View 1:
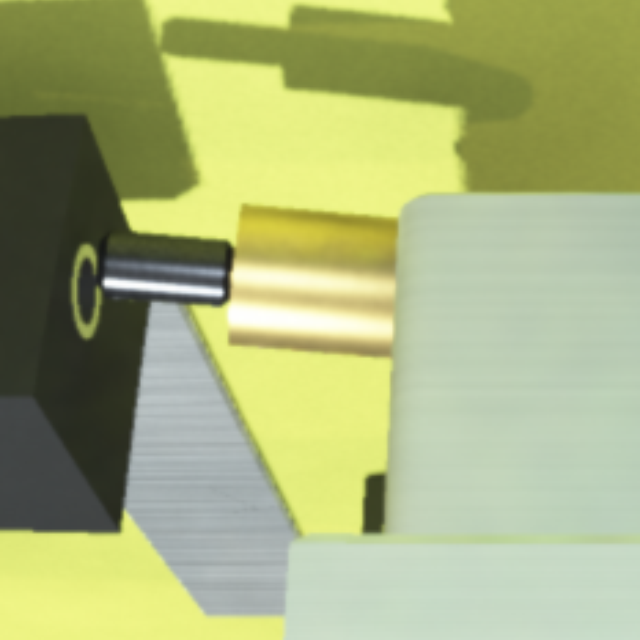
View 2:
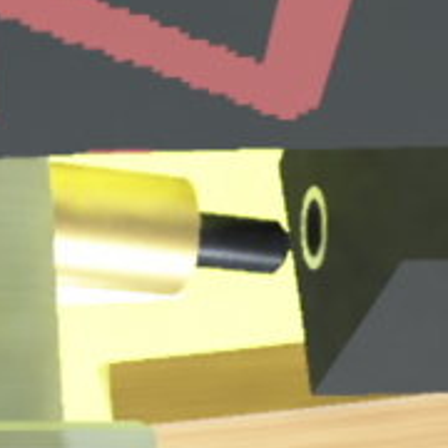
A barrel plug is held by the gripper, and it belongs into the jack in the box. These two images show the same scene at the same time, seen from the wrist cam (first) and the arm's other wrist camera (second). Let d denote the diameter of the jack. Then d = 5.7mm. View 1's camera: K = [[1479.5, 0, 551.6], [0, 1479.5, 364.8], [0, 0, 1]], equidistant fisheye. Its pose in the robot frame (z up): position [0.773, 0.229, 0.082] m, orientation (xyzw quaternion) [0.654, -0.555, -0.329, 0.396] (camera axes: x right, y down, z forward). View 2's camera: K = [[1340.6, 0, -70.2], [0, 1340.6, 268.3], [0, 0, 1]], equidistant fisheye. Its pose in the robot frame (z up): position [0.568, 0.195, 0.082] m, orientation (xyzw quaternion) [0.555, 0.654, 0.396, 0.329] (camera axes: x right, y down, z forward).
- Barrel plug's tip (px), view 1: [99, 262]
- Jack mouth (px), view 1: [86, 291]
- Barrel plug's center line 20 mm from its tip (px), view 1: [346, 284]
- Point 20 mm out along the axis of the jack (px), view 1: [324, 289]
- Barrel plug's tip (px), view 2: [281, 248]
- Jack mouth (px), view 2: [314, 227]
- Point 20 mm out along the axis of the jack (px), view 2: [106, 226]
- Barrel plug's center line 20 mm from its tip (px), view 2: [86, 227]
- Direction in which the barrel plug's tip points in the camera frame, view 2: [0.98, 0.09, 0.18]
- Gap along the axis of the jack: 2.2 mm
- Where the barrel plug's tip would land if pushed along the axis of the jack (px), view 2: [302, 248]
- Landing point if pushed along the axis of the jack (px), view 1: [73, 263]

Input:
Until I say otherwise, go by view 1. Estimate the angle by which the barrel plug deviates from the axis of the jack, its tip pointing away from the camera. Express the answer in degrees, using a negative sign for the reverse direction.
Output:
-9.4

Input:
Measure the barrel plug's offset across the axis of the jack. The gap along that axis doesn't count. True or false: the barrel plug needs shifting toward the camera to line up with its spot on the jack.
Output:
False

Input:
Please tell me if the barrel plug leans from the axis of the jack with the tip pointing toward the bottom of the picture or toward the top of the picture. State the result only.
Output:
Up

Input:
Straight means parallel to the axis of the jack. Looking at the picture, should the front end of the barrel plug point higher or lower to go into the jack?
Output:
lower

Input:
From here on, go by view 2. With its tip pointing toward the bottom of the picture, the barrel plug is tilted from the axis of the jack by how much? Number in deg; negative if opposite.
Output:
5.6

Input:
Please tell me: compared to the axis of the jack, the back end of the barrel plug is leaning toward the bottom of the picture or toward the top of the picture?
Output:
Up
